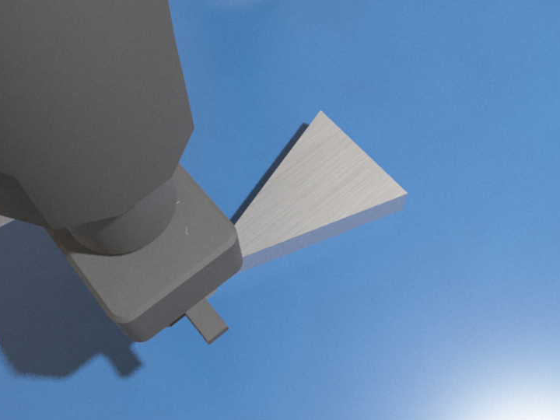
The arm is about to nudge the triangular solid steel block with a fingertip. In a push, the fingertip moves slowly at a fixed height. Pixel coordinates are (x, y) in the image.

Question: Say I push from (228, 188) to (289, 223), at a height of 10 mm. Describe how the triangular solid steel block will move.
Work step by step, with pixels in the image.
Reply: In the image, it goes mostly right.
The center of mass is at (310, 197).
The push's line passes below the center of mass.
Pushing right, below the center of mass, turns it counterclockwise.
Answer: It slides, and turns counterclockwise by about 25° (seen from above).
